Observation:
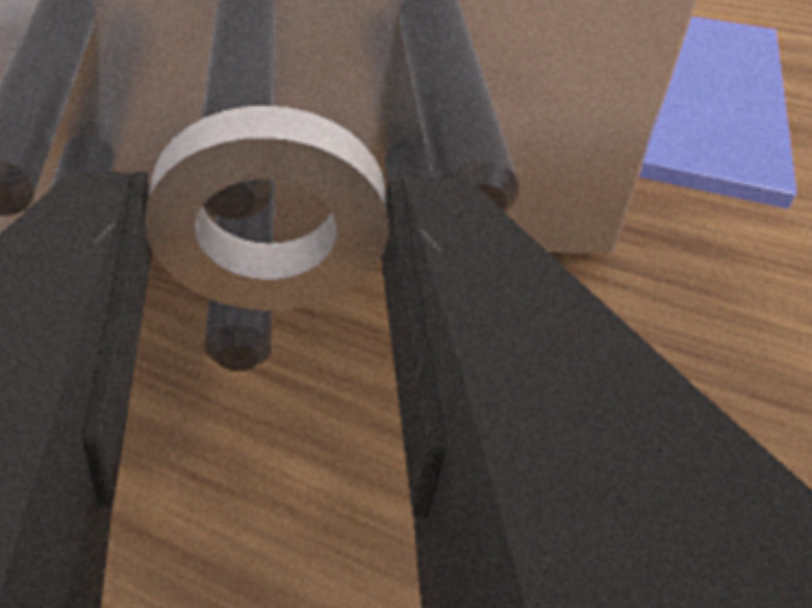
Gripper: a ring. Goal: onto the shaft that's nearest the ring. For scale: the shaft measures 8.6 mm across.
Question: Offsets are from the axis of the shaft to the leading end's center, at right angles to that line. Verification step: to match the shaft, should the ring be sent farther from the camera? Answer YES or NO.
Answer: YES

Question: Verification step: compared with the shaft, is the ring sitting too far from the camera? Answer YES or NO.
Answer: NO

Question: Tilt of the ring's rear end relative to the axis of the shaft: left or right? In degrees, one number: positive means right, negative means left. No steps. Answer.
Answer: -1

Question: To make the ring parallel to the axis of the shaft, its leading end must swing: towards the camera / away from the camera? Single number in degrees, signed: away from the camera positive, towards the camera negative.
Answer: 2

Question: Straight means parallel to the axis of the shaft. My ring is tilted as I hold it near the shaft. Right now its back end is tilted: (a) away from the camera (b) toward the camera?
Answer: a

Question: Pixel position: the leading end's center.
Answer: [267, 196]

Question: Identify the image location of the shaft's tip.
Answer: [231, 200]

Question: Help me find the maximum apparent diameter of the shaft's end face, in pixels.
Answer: 49 px

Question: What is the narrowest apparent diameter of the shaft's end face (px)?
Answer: 37 px

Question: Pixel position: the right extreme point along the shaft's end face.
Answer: [255, 202]

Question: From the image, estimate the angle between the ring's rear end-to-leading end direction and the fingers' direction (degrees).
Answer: 1°

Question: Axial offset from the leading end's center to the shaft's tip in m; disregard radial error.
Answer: 0.007 m

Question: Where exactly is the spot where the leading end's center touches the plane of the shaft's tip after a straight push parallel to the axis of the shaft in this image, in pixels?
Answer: [268, 153]

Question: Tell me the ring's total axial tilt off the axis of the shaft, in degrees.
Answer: 2°
